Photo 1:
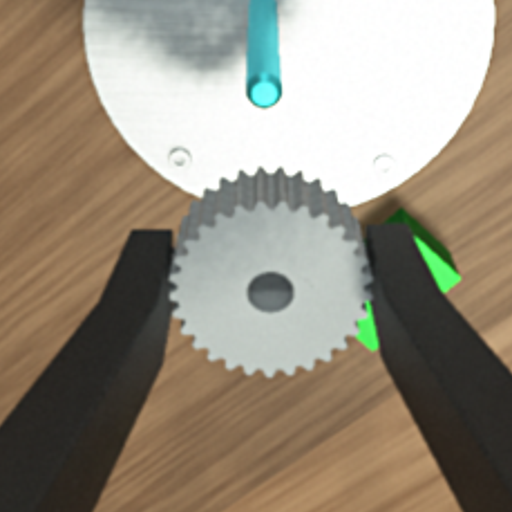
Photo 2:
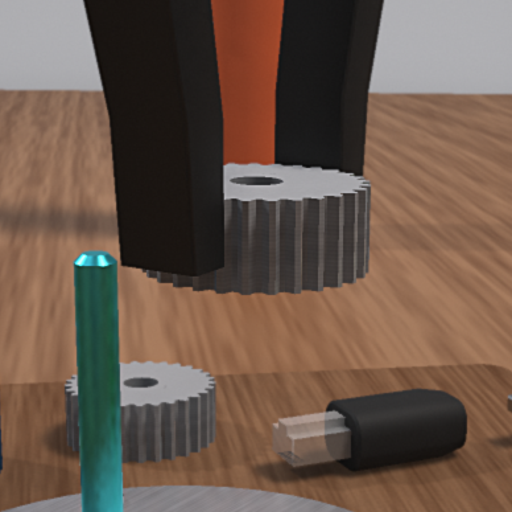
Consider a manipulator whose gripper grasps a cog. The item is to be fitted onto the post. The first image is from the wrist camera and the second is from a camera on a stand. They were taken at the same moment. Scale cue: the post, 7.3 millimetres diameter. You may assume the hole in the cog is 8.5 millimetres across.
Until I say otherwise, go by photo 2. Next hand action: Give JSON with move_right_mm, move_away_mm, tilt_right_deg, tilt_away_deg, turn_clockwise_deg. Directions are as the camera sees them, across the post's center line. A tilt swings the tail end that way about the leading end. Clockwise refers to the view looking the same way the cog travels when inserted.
{"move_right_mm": -26.2, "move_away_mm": 17.6, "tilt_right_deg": 0, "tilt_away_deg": 0, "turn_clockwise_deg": 0}
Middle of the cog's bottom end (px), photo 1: (269, 249)
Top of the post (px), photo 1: (264, 94)
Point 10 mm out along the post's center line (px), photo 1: (264, 115)
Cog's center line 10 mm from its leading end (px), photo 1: (270, 279)
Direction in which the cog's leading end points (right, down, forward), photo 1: [0.00, -0.31, 0.95]
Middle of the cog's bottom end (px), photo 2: (256, 268)
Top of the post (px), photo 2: (95, 253)
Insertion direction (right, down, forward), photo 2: [-0.03, 0.96, 0.27]
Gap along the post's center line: 1.4 mm
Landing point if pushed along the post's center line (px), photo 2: (256, 276)
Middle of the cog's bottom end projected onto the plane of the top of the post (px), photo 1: (269, 245)
